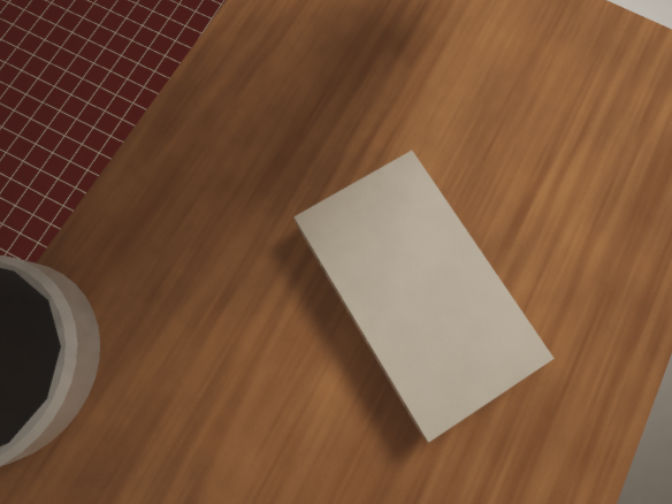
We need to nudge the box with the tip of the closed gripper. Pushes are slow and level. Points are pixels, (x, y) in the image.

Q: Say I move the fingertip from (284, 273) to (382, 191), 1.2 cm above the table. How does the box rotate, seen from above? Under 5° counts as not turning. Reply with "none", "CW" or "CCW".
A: CW
